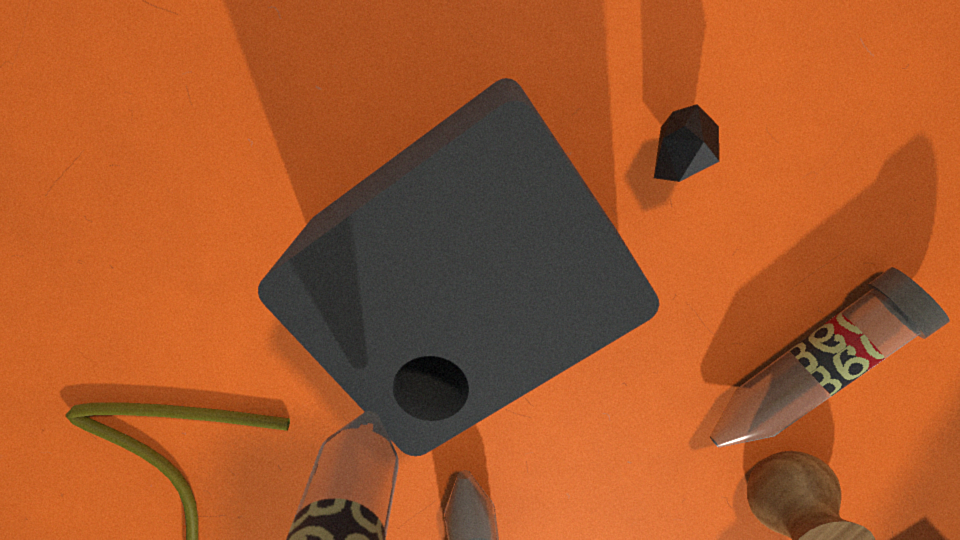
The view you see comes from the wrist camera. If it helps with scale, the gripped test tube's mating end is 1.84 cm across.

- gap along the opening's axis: 6.0 mm
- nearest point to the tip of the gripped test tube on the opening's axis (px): (429, 402)
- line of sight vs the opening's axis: 33°
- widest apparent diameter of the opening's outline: 76 px
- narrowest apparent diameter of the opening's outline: 65 px
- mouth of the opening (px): (430, 389)
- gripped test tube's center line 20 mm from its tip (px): (355, 472)
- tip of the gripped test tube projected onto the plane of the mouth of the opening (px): (373, 404)

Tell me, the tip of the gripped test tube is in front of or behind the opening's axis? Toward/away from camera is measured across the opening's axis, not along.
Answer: behind

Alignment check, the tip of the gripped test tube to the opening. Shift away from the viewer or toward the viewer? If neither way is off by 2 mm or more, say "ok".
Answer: toward
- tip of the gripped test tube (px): (370, 418)
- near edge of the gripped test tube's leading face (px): (371, 410)
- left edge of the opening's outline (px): (393, 382)
